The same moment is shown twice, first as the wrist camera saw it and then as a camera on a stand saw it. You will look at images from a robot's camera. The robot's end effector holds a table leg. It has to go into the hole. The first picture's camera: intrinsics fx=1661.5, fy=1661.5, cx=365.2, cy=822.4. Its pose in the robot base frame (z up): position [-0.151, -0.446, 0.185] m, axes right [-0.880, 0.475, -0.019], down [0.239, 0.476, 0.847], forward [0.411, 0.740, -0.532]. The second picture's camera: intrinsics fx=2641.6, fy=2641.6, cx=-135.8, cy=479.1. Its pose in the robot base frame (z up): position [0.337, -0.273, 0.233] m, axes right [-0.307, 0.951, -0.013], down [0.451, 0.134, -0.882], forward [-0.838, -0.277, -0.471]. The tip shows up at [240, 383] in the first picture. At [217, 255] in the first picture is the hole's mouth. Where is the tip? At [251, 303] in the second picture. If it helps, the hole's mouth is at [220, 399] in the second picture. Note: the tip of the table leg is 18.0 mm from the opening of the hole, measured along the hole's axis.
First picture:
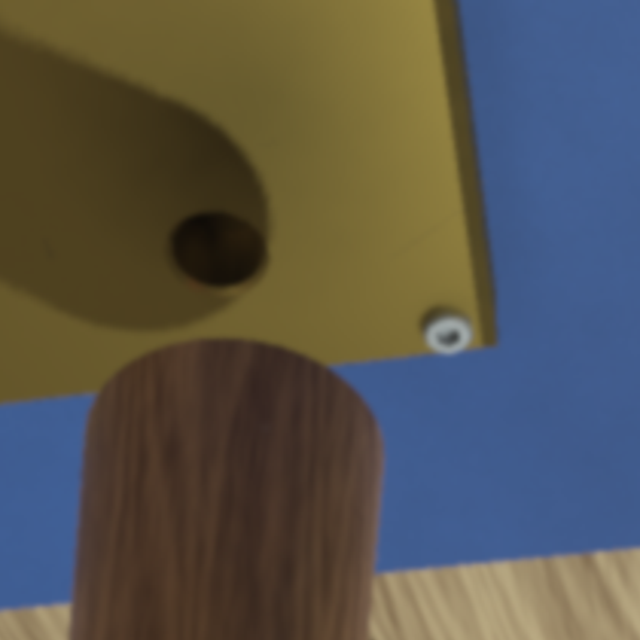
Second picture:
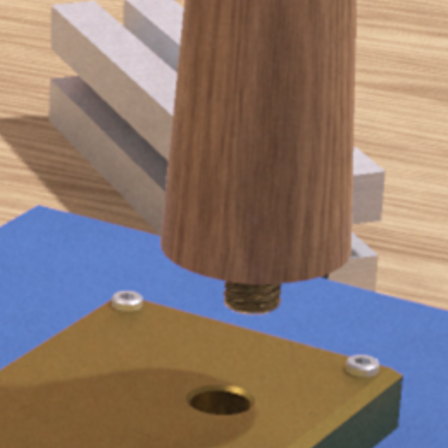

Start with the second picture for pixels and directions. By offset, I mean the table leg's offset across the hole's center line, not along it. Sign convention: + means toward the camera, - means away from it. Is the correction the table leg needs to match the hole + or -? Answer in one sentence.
The correction is +.

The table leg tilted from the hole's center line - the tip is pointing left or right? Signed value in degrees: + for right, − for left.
0.0

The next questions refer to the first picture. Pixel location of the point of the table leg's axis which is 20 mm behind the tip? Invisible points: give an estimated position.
[229, 519]

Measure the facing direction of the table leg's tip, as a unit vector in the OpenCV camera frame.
[0.02, -0.85, 0.53]

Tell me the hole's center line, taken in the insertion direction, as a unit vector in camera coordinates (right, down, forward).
[0.02, -0.85, 0.53]

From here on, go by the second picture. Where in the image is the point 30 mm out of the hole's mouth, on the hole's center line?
[229, 240]

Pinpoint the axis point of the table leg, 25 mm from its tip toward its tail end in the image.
[260, 166]

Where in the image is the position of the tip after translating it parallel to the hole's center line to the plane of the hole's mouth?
[245, 398]

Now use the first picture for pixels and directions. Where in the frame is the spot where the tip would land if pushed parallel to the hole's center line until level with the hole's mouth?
[250, 274]

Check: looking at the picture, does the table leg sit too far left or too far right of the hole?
Too far right

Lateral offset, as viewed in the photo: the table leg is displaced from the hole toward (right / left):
Right
